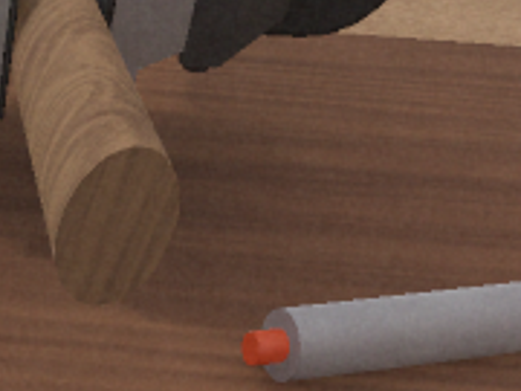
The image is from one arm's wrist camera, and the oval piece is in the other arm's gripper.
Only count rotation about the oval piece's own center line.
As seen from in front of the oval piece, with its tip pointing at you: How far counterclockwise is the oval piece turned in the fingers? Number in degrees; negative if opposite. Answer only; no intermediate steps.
-13
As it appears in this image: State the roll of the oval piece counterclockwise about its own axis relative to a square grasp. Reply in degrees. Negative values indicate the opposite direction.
-13
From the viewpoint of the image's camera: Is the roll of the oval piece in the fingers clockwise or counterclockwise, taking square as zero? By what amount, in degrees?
clockwise, 13°
